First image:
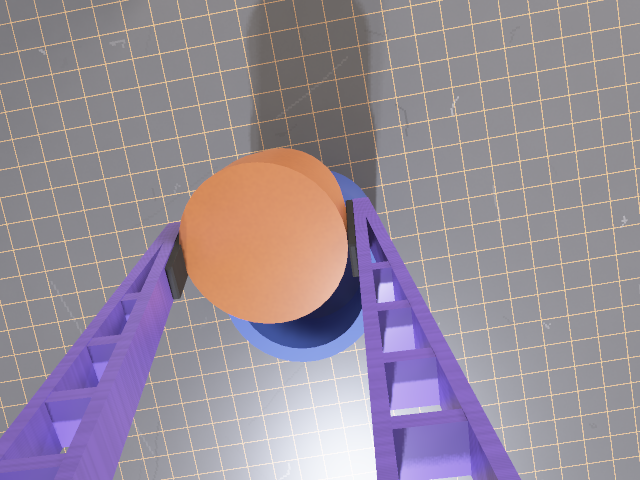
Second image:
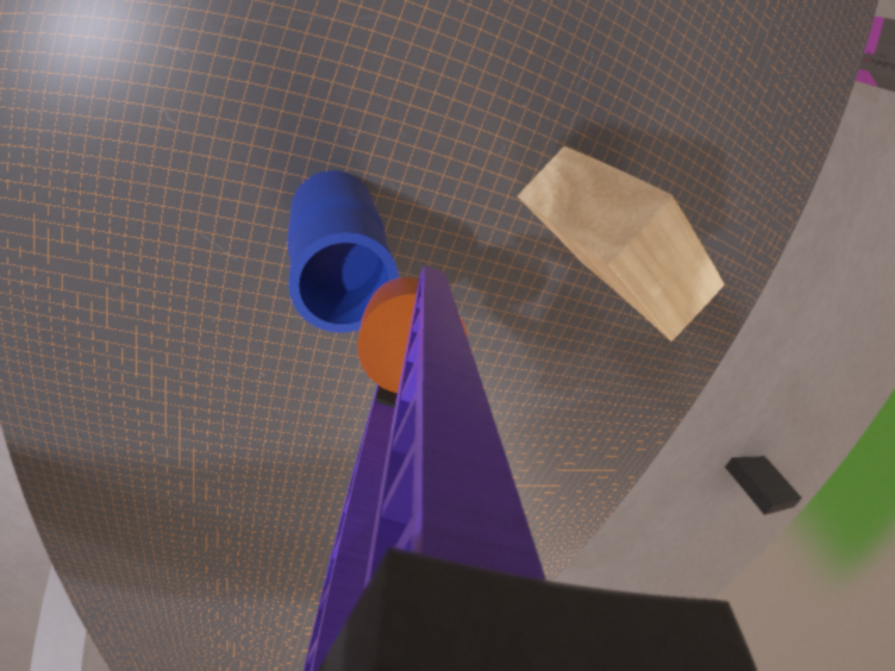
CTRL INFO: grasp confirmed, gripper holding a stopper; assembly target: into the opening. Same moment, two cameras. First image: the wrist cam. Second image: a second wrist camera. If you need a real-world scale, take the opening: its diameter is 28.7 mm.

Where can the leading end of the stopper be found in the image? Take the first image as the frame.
[284, 206]

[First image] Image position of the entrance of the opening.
[301, 286]

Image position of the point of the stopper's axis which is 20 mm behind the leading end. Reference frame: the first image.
[266, 239]

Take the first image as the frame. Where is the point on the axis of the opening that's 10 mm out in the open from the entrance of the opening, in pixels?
[297, 297]

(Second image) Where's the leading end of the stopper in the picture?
[405, 314]

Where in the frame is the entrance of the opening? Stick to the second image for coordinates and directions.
[344, 285]

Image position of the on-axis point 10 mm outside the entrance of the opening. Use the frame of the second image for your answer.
[346, 299]

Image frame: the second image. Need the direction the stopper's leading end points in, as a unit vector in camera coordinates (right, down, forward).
[-0.16, -0.41, 0.90]

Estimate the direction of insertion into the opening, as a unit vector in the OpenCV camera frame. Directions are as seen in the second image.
[-0.26, -0.53, 0.81]

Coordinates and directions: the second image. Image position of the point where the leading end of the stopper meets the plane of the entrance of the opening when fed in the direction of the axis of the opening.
[399, 299]

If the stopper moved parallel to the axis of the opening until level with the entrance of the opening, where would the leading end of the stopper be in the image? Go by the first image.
[288, 200]

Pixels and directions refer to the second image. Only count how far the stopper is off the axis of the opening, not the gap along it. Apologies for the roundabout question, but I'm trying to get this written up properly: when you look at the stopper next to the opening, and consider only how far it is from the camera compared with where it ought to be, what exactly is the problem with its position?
It's too far from the camera

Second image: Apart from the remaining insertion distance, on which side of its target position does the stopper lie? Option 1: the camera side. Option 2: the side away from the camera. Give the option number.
2

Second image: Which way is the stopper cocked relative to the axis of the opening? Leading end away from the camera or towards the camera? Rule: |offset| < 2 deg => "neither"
away

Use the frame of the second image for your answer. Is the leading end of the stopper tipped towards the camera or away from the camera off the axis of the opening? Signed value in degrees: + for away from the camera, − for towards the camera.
+10

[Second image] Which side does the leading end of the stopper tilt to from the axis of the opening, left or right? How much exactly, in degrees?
right, 4 deg

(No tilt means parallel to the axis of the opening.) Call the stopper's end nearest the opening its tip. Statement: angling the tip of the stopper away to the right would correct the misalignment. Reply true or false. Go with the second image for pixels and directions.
false

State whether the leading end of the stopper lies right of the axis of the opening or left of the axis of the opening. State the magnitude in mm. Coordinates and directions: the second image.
right, 16.0 mm
